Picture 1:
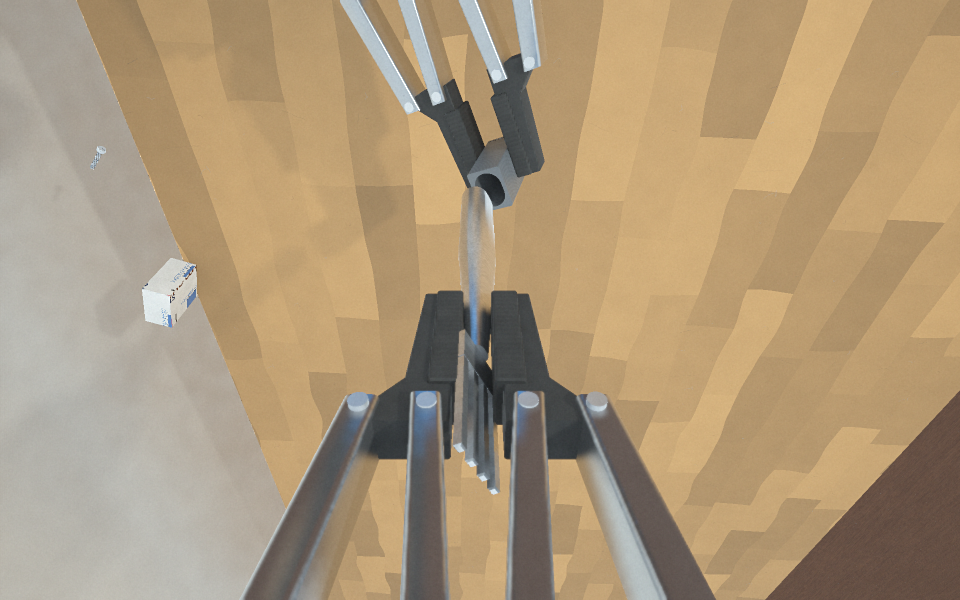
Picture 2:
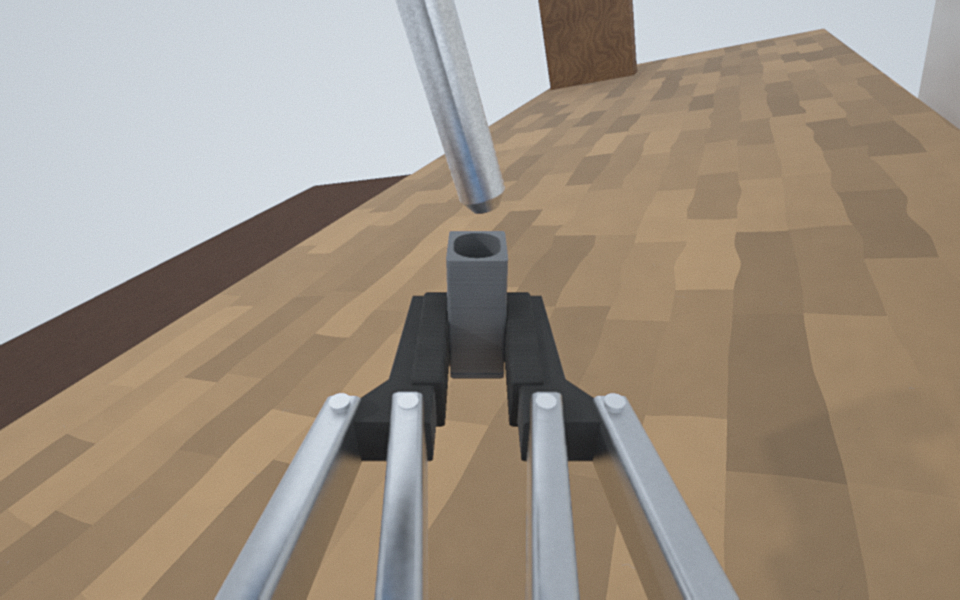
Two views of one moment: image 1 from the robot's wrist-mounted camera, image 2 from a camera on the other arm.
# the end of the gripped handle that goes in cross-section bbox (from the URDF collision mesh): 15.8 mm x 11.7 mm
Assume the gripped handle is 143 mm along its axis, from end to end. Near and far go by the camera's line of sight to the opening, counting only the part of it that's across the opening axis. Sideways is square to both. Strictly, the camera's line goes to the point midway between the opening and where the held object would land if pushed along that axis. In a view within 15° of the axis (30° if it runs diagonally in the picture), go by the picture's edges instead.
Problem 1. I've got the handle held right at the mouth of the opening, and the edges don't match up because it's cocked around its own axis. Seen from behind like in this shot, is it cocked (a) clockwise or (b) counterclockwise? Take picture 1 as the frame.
b
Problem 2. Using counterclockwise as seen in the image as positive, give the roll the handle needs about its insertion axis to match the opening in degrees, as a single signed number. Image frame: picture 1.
-5
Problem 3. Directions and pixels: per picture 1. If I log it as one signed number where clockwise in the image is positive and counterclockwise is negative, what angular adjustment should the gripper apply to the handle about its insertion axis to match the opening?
5°
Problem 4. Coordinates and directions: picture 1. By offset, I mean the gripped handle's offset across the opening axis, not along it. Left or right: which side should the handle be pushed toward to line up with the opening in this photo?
right
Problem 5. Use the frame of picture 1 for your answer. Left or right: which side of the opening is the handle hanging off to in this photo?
left
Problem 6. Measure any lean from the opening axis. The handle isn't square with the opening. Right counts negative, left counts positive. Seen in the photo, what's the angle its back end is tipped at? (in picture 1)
-11°
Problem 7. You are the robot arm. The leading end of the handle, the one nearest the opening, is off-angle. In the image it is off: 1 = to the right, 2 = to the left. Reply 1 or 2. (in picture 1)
2
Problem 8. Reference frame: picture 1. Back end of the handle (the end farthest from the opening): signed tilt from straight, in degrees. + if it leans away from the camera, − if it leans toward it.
-12°
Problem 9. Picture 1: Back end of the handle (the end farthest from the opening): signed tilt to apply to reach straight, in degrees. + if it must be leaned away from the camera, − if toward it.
12°
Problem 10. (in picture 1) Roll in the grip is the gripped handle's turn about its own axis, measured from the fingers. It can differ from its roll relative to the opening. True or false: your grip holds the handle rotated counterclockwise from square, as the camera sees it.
True
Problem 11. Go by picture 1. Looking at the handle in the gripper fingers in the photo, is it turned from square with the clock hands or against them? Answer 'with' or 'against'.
against
